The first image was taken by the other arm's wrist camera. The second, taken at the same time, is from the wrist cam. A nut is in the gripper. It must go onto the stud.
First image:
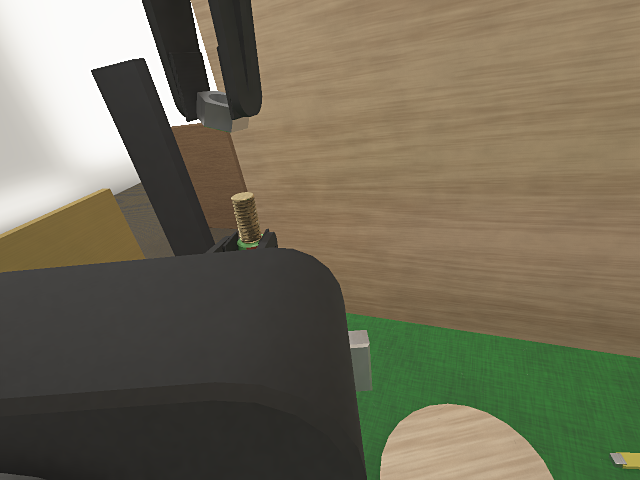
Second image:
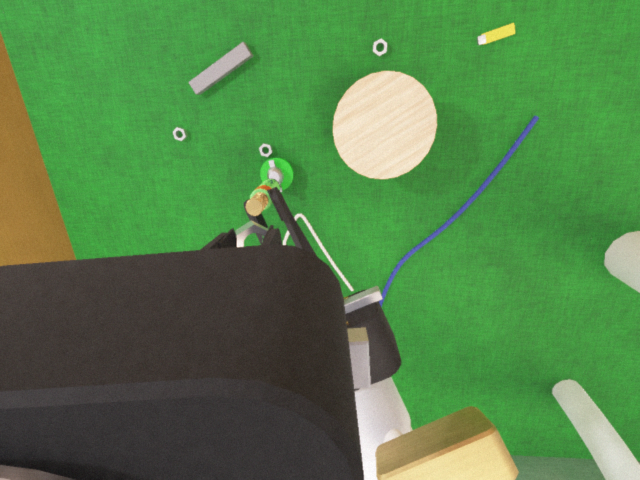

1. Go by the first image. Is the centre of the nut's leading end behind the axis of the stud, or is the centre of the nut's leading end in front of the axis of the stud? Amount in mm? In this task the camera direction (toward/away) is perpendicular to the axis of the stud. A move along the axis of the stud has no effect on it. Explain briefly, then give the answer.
The first image: leading end at (222, 122), stud at (242, 195)
The second image: leading end at (251, 239), stud at (254, 207)
Let g be the gap along the axis, d the offset away from the first image's camera, and s the offset to the right in the first image
s ≈ -1.8 mm
In the first image it looks 27.1 mm out along the axis: 0.95 g + 0.32 d = 27.1
In the second image it looks 8.8 mm across the axis (right is positive): -0.99 d + 0.13 s = 8.8
Solving: g = 31.6 mm, d = -9.1 mm
=> In front, 9.1 mm

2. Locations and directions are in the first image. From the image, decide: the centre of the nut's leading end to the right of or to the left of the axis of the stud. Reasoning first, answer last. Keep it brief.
Leading end at (222, 122), stud at (242, 195)
Gap along the axis ≈ 31.7 mm
Pushed straight on, it lands at (239, 203)
Its miss has a component of 4.4 px to the left
Scale that way ≈ 2.43 px/mm
Offset = 4.4 / 2.43 = 1.8 mm
=> Left

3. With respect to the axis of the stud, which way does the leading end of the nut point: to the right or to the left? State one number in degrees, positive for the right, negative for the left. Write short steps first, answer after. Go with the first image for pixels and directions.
Leading end at (222, 122)
10 mm back along its center line: (224, 94)
If it were straight, that would be at (215, 93)
The difference has a component of 8.5 px to the right
At about 2.93 px/mm, that's 8.5 / 2.93 = 2.9 mm
Its rear end leans asin(2.9 / 10) = 17° that way, so its leading end points to the left
=> -17

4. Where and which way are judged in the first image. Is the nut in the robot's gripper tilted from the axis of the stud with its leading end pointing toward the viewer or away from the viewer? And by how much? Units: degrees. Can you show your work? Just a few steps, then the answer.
If it were straight, the nut would be seen about 83° from end-on
It's seen about 71° from end-on
Its rear end leans 83 - 71 = 12° toward the viewer, so its leading end points away from the viewer
=> Away, 12°
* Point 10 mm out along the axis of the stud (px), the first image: (237, 173)
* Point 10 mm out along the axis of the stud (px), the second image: (250, 211)
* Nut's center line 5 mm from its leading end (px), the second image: (253, 241)
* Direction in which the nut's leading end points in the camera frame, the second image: [-0.35, -0.27, 0.90]
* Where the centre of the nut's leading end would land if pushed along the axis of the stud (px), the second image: (263, 221)
